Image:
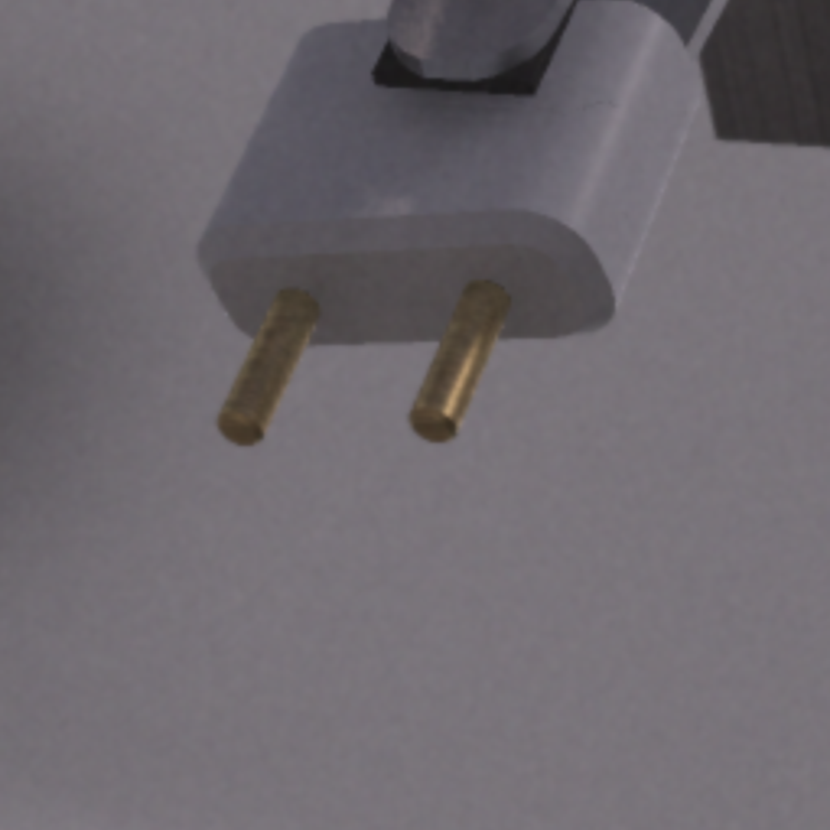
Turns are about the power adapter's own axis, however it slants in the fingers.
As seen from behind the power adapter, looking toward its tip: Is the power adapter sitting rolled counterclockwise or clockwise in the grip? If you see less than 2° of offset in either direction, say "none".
Clockwise
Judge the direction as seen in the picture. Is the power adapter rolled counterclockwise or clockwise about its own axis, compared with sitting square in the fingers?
Counterclockwise
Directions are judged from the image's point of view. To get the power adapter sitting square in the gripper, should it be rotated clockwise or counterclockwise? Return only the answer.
Clockwise
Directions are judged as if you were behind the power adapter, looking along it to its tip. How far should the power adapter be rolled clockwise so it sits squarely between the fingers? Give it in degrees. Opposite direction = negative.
-10
